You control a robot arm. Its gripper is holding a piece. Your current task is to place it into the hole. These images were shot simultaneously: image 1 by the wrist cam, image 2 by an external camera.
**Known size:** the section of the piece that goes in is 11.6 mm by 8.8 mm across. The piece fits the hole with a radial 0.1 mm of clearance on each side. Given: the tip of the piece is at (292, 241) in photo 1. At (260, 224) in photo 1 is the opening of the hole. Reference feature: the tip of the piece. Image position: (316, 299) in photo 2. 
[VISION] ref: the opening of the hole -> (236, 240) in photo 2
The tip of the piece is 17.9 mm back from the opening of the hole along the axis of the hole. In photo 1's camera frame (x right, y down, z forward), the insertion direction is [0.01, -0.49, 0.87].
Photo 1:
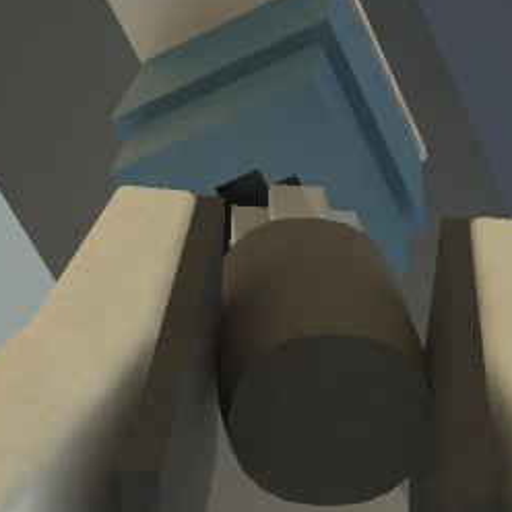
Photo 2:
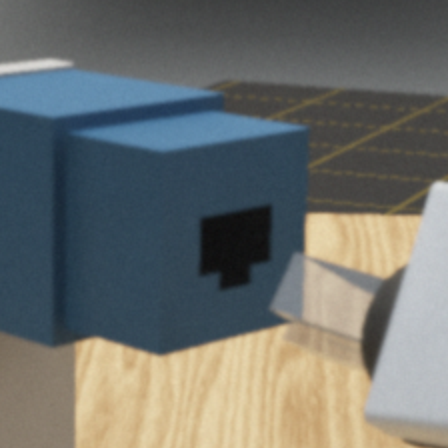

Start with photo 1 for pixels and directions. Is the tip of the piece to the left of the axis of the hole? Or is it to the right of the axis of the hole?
Right
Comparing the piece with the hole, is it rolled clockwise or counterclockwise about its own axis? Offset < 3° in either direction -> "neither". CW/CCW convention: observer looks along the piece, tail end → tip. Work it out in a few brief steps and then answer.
Across its tip, its midline runs from (230, 239) to (353, 244)
Matched to the hole, that would run from (237, 268) to (347, 215)
So it's rolled about 30° clockwise
Final answer: Clockwise
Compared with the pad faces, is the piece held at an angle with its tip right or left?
Left
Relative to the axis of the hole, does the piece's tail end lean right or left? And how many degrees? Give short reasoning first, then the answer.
Tip at (292, 241)
30 mm back along its center line: (319, 366)
If it were straight, that would be at (270, 387)
The difference has a component of 44.1 px right
At about 13.36 px/mm, that's 44.1 / 13.36 = 3.3 mm
Its tail end leans asin(3.3 / 30) = 6° that way, so its tip points left
Final answer: 6° right
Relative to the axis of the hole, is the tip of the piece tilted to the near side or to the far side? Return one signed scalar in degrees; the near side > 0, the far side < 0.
-5
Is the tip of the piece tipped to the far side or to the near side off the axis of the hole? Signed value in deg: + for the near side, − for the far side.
-5
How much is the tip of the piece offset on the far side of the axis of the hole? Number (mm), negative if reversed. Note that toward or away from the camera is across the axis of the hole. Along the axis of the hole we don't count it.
-5.8
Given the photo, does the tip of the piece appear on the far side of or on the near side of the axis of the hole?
Near side
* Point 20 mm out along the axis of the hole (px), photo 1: (244, 298)
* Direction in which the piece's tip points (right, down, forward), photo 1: [-0.12, -0.43, 0.89]
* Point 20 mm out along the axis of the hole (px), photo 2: (370, 270)
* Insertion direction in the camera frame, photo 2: [-0.68, -0.20, 0.71]
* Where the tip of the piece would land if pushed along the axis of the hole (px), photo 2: (197, 270)
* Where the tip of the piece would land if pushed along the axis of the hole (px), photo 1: (301, 180)
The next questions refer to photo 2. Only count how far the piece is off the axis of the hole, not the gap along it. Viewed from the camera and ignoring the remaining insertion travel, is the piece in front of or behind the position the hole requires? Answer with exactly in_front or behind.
in_front
